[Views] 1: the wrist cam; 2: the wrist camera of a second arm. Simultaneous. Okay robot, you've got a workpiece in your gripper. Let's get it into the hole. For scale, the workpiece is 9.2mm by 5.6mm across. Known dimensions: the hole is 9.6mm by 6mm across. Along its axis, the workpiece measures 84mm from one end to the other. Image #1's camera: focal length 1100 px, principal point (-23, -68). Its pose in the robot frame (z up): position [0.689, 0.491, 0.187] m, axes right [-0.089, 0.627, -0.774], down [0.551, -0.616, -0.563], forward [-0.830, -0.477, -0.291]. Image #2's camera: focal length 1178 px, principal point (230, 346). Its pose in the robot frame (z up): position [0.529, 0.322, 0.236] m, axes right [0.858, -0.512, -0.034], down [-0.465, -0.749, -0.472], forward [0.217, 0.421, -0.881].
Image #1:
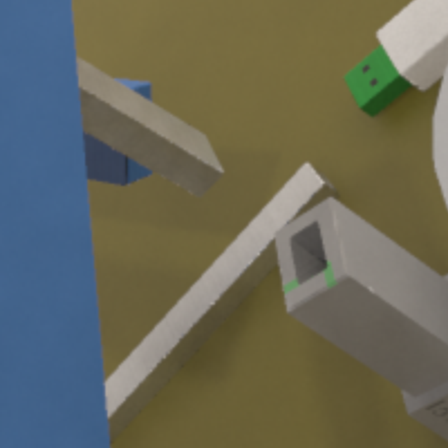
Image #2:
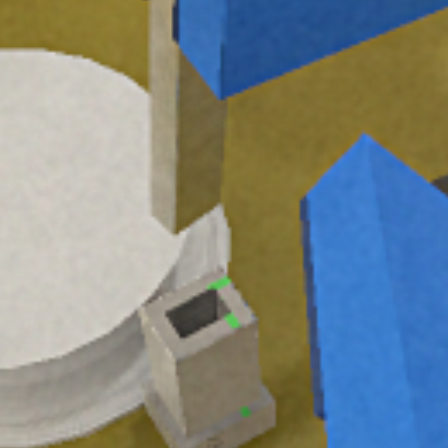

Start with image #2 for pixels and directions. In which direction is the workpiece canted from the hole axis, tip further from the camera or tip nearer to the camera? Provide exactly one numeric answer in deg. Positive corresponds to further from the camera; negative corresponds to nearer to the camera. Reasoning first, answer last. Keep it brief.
If it were straight, the workpiece would be seen about 35° from end-on
It's seen about 37° from end-on
Its tail end leans 37 - 35 = 2° further from the camera, so its tip points nearer to the camera
Answer: -2
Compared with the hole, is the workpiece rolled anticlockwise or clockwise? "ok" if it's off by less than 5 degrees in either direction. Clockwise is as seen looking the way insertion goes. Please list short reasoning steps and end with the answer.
Across its tip, its midline runs from (161, 226) to (208, 193)
Matched to the hole, that would run from (157, 221) to (212, 198)
So it's rolled about 13° anticlockwise
Answer: Anticlockwise
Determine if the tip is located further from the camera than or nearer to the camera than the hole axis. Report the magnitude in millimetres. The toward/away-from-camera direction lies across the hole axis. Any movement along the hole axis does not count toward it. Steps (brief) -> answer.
Image #2: tip at (185, 209), hole at (198, 312)
Image #1: tip at (203, 166), hole at (308, 252)
Let g be the gap along the axis, d the offset away from image #2's camera, and s the offset to the right in image #2
s ≈ -0.1 mm
In image #2 it looks 15.3 mm out along the axis: 0.5 g + 0.87 d = 15.3
In image #1 it looks 18.4 mm out along the axis: 0.77 g - 0.54 d - 0.33 s = 18.4
Solving: g = 25.8 mm, d = 2.8 mm
Answer: Further, 2.8 mm
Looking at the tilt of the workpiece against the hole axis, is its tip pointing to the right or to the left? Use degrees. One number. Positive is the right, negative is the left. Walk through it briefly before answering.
Tip at (185, 209)
20 mm back along its center line: (188, 117)
If it were straight, that would be at (175, 123)
The difference has a component of 14.1 px to the right
At about 7.55 px/mm, that's 14.1 / 7.55 = 1.9 mm
Its tail end leans asin(1.9 / 20) = 5° that way, so its tip points to the left
Answer: -5
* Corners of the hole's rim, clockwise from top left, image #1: (289, 237), (317, 219), (328, 267), (298, 286)
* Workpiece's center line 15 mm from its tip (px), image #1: (130, 122)
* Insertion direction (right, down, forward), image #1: [0.77, 0.56, 0.29]
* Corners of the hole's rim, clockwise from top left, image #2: (163, 312), (213, 286), (232, 313), (181, 340)
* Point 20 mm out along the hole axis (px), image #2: (190, 246)
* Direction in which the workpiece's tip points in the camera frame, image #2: [-0.06, 0.51, 0.86]
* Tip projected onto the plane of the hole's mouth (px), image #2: (195, 298)
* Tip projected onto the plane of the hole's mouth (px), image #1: (321, 249)
